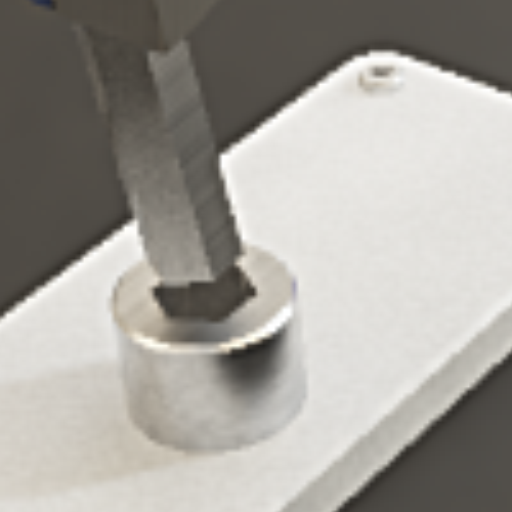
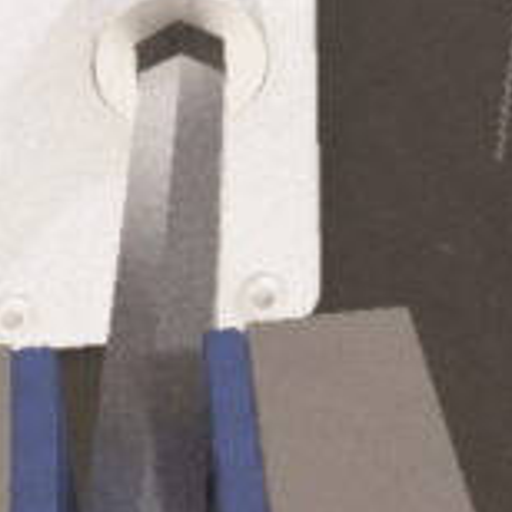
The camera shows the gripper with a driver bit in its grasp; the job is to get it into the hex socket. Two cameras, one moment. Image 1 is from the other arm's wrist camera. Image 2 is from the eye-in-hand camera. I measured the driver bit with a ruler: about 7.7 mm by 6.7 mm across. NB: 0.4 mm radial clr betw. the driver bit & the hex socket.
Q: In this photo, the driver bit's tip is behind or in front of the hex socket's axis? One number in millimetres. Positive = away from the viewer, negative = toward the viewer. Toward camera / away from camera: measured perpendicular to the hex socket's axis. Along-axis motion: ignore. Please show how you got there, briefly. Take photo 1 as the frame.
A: Photo 1: leading end at [197, 262], hex socket at [203, 291]
Photo 2: leading end at [184, 90], hex socket at [180, 64]
Let g be the gap along the axis, d the offset away from photo 1's camera, and s the offset to the right in photo 1
s ≈ -0.2 mm
In photo 1 it looks 2.3 mm out along the axis: 0.8 g + 0.6 d = 2.3
In photo 2 it looks 2.0 mm out along the axis: 0.57 g - 0.62 d - 0.54 s = 2.0
Solving: g = 3.1 mm, d = -0.2 mm
Final answer: -0.2
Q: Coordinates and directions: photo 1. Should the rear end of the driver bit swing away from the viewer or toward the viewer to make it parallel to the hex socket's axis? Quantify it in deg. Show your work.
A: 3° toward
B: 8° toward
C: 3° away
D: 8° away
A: If it were straight, the driver bit would be seen about 54° from end-on
It's seen about 57° from end-on
Its rear end leans 57 - 54 = 3° away from the viewer, so its leading end points toward the viewer
Final answer: A
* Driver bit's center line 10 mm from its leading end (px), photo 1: [165, 152]
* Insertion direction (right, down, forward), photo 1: [0.02, 0.75, 0.66]
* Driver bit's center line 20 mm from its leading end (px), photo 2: [167, 287]
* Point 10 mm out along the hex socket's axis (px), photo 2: [190, 143]
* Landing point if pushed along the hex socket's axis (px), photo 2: [181, 67]
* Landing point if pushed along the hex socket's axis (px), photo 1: [201, 293]
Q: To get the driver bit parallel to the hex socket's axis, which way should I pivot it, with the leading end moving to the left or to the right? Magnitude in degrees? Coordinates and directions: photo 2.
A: Left, 8°
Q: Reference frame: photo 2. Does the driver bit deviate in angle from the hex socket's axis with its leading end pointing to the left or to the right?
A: Right
